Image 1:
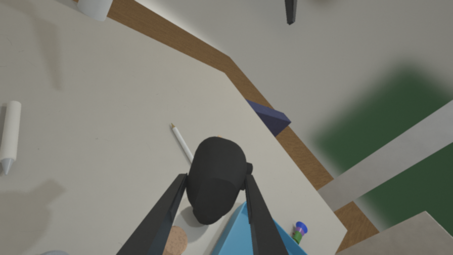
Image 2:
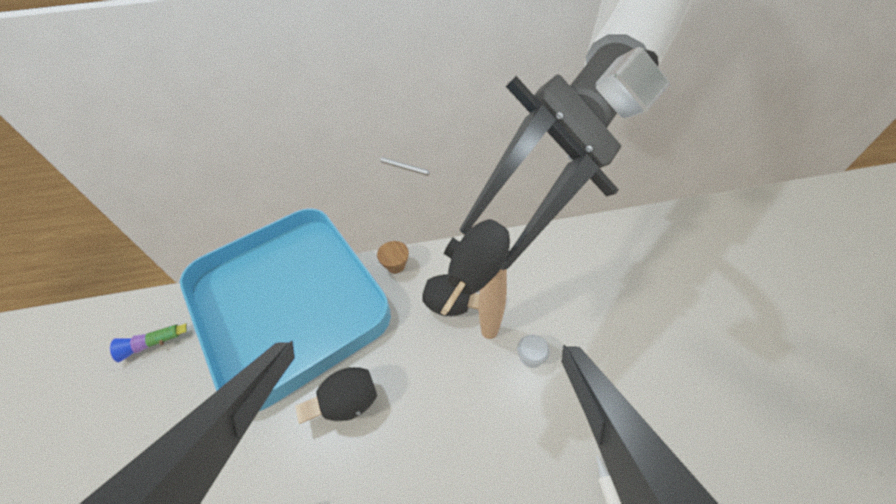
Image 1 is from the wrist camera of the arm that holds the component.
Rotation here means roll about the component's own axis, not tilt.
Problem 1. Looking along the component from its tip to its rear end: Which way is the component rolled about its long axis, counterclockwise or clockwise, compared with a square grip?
Counterclockwise

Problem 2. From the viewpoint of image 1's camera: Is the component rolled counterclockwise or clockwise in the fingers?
Clockwise

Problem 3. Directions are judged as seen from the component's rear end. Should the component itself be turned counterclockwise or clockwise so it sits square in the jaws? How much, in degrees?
18.4° counterclockwise

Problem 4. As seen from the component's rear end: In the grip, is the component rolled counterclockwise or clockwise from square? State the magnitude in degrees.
18.4° clockwise
